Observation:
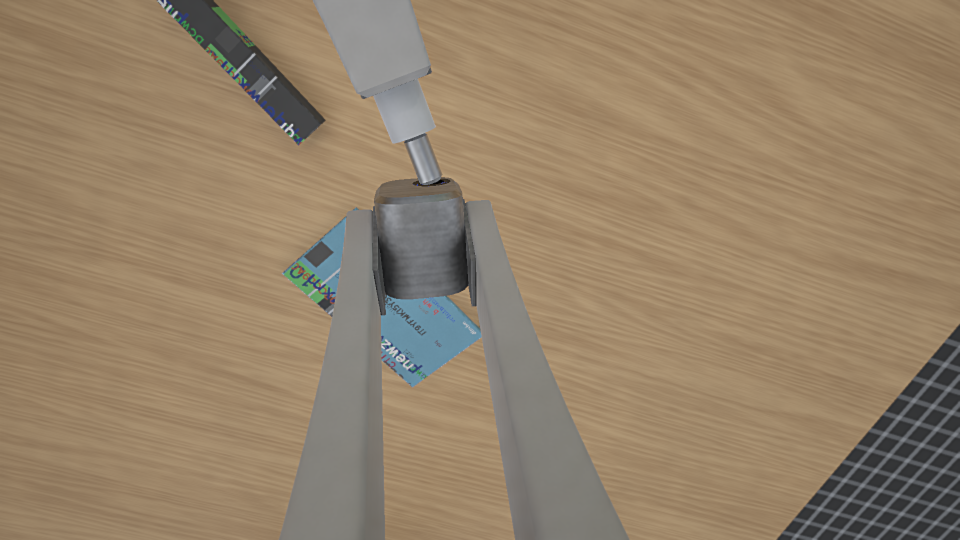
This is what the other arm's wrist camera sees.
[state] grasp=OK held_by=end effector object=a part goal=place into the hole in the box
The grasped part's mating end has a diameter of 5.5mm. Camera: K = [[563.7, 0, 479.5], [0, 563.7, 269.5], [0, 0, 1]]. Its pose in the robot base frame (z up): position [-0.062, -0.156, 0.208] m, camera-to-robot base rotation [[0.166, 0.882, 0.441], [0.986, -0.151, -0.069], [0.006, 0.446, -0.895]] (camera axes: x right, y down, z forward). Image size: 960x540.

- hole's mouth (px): (431, 182)
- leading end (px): (432, 181)
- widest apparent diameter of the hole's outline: 25 px
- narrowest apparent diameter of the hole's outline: 5 px
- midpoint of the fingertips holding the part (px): (397, 85)
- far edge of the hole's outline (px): (431, 179)
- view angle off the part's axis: 80 deg
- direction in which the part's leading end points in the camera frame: [0.34, 0.88, 0.34]
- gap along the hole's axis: 2 mm
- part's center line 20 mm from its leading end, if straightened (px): (424, 88)
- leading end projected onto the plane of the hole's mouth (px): (433, 192)
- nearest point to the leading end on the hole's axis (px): (430, 172)

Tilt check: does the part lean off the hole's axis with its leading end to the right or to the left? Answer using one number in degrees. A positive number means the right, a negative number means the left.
17

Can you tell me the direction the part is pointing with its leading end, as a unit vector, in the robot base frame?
[0.98, 0.17, 0.09]

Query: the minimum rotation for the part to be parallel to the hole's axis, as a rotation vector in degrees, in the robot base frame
[2, -1, -16]

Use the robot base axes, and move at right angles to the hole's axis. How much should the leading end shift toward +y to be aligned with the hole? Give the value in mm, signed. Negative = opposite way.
-1

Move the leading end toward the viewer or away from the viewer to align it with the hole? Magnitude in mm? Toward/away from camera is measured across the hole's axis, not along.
away, 12 mm

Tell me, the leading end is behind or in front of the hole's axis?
in front
